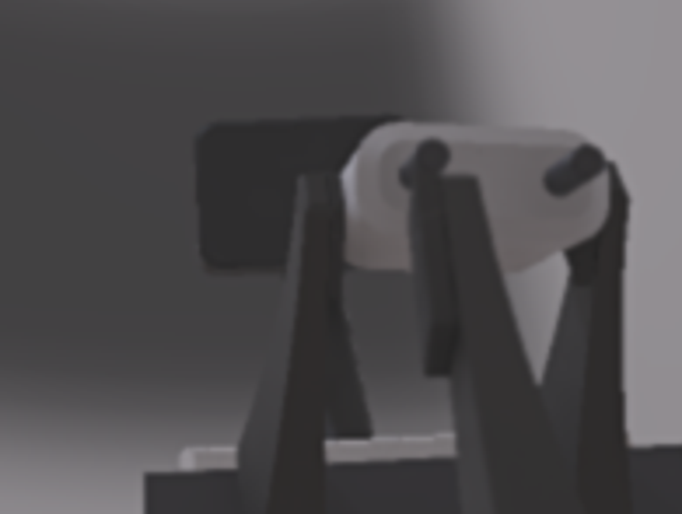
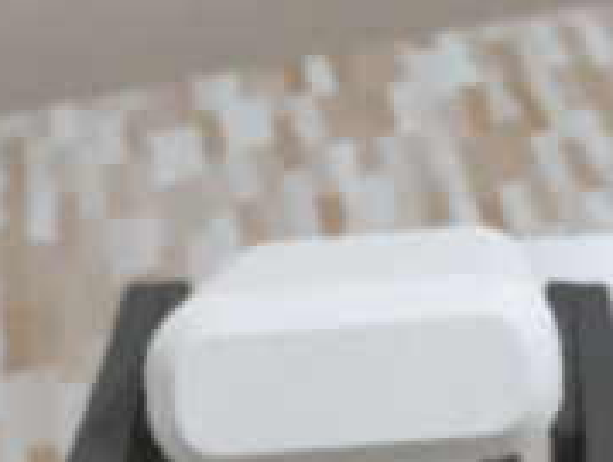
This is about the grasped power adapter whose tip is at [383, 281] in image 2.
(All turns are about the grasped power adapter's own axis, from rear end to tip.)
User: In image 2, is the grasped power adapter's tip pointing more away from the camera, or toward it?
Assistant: Away
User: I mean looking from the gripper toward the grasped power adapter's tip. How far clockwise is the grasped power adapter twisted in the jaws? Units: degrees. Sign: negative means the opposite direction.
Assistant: -4.8
